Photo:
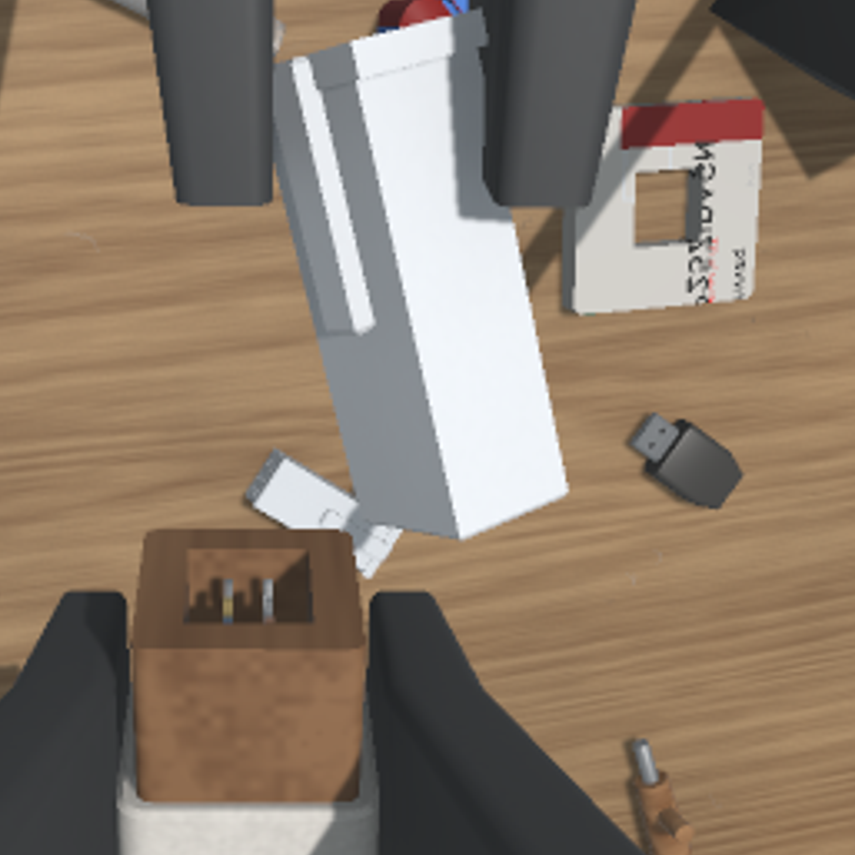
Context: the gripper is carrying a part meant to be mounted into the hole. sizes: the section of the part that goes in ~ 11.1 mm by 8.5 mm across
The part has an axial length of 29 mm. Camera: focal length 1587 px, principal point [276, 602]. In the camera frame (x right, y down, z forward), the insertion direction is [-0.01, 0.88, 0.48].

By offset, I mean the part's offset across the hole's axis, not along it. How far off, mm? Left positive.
-14 mm
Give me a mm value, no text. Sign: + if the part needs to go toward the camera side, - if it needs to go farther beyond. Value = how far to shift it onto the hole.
-10
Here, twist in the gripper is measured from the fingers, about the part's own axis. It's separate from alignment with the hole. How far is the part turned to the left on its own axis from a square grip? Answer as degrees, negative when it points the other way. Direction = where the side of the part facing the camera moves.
-29
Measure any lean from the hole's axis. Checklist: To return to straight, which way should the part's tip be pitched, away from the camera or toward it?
The tip should be pitched 10° away from the camera.
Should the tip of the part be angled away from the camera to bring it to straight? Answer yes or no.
yes
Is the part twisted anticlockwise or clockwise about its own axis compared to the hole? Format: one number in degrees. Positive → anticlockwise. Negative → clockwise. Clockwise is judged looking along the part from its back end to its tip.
31
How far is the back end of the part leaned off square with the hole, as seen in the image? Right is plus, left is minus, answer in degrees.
-15°
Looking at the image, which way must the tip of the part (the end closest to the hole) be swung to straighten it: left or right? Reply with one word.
left
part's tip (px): [462, 510]
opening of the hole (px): [248, 585]
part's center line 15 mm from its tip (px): [410, 280]
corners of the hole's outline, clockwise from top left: [188, 549], [308, 549], [314, 624], [182, 624]
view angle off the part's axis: 75°
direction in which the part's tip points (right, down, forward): [0.25, 0.92, 0.29]
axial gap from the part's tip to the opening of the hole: 11 mm
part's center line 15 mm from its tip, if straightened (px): [479, 282]
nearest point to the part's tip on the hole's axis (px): [248, 445]
